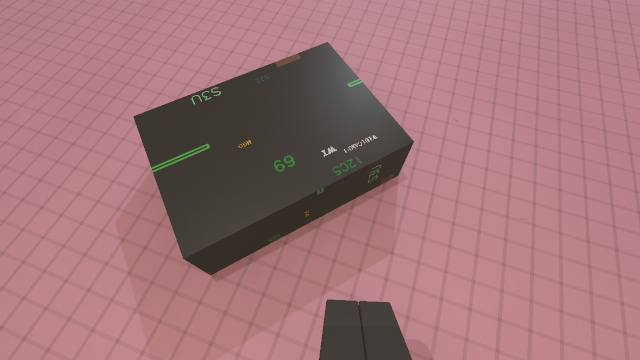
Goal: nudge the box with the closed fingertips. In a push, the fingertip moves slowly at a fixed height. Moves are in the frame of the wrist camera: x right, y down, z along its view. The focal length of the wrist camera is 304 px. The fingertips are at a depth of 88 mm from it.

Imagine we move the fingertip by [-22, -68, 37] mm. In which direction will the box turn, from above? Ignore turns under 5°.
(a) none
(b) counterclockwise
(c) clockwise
b

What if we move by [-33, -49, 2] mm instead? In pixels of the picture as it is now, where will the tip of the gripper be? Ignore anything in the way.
[243, 167]
